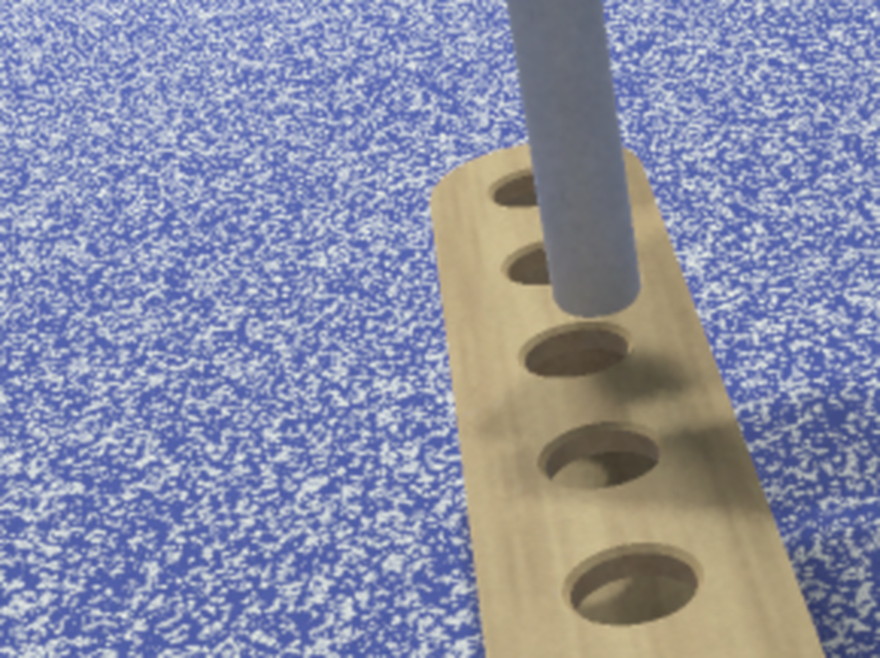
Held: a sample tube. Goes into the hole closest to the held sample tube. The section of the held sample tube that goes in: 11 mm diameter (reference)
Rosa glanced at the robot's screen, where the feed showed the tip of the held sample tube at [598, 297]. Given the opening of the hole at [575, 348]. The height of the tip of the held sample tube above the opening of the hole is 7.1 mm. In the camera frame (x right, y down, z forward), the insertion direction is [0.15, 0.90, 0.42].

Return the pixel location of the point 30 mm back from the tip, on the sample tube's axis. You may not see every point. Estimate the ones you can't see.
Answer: [565, 74]
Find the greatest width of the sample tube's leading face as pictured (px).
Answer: 80 px
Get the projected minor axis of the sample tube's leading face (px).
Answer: 38 px
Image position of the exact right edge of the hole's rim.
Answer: [627, 340]
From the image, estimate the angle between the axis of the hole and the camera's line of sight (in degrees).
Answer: 63°
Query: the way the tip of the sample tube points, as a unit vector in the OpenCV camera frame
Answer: [0.14, 0.88, 0.45]
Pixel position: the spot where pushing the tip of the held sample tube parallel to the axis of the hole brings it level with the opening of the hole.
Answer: [606, 348]
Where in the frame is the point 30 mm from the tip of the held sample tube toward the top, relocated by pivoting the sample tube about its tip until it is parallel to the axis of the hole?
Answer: [560, 71]
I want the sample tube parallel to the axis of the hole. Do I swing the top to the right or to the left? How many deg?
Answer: Left, 1°
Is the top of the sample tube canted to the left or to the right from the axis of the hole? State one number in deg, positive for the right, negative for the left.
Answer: +1
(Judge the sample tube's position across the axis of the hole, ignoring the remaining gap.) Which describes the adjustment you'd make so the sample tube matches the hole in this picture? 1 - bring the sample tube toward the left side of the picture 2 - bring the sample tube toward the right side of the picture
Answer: 1
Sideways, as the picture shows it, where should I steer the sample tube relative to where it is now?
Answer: Further left
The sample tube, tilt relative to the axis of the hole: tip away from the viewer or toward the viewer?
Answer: Away
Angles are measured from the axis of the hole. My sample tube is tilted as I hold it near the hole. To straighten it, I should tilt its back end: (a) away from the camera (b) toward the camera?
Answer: a
